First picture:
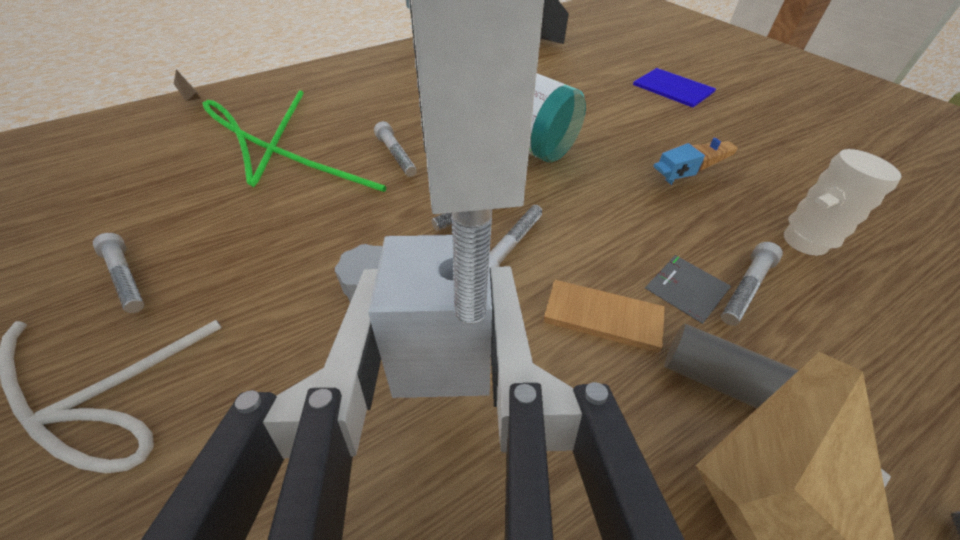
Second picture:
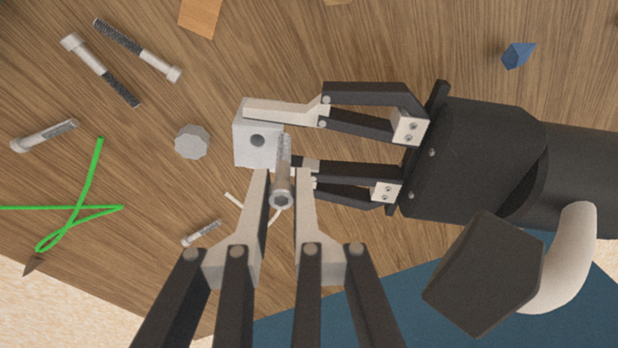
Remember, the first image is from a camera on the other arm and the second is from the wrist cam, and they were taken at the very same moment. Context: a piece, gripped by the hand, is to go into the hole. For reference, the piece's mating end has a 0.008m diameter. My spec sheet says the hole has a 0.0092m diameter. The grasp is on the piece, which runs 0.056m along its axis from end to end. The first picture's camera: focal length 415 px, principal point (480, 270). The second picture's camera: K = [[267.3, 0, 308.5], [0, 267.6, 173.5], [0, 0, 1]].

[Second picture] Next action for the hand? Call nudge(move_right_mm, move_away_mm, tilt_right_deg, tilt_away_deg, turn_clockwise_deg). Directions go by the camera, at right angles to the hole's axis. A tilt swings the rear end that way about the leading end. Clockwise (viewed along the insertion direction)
nudge(-16.0, 5.7, -1, 2, 0)
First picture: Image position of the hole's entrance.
(455, 266)
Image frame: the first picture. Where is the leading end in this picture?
(470, 311)
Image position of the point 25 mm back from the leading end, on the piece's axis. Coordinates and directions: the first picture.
(471, 231)
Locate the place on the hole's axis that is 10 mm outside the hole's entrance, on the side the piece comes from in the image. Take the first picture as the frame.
(453, 238)
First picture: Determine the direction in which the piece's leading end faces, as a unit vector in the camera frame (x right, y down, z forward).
[-0.03, 0.72, 0.70]
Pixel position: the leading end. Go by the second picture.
(284, 138)
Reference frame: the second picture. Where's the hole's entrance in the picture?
(257, 141)
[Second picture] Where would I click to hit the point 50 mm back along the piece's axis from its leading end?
(281, 191)
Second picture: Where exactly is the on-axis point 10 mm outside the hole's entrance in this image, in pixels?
(255, 150)
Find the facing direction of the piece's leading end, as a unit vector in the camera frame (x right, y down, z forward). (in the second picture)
[-0.05, -0.60, 0.80]
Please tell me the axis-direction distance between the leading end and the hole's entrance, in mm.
0.3 mm
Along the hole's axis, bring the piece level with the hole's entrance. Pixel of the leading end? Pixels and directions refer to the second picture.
(284, 137)
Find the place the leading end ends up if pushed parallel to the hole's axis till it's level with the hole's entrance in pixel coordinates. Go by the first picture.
(470, 312)
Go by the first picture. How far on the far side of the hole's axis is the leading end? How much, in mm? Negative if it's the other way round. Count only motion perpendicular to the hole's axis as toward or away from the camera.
-16.6
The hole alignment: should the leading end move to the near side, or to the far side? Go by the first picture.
Far side
